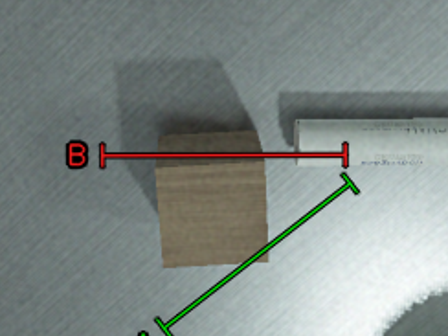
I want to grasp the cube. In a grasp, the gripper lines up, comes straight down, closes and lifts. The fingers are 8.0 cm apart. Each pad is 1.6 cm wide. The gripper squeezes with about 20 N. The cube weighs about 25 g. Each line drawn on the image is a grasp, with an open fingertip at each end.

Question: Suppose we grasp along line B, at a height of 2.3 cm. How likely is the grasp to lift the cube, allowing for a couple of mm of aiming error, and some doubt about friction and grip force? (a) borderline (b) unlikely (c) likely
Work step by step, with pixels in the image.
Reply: Open fingertips: (102, 155) and (345, 154)
Way in: clear.
The fingers overlap it by 1.2 cm from their tips.
Width at the pads: 3.4 cm
Once gripped, the pads press on it head-on.
Weight: about 25 g
Center of mass: (211, 196), 1.5 cm horizontally from the middle of where it's gripped
The pads can hold that.
Answer: c
